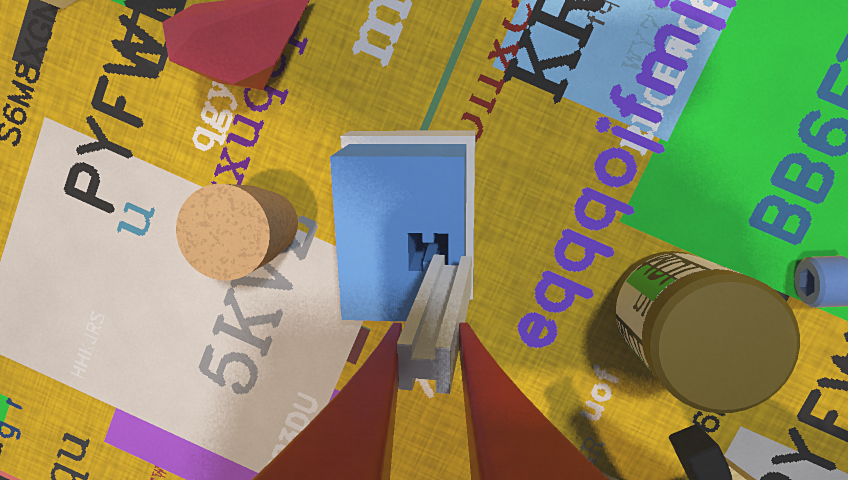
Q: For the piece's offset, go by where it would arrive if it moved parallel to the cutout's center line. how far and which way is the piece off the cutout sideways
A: 9.1 mm right
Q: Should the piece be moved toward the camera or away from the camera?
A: toward the camera
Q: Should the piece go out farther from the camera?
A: No
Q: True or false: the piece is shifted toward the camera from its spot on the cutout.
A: False
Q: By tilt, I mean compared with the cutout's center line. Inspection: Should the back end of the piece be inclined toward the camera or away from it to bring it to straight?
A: The back end should be inclined 2° toward the camera.
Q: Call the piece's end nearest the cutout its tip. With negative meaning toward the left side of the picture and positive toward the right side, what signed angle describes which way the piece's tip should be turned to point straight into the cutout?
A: -3°
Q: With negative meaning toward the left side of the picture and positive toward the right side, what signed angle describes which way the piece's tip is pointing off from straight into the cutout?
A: +3°
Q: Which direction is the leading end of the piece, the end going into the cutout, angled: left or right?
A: right
